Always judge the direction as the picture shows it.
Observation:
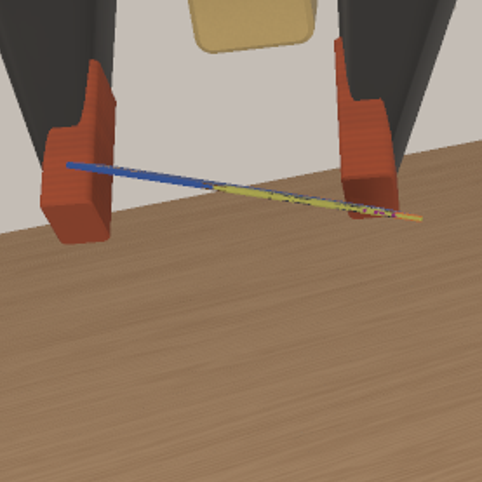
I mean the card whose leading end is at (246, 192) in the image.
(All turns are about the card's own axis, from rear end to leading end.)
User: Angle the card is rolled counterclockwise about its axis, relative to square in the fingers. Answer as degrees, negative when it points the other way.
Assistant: -14
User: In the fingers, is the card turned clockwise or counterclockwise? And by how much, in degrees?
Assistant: clockwise, 14°
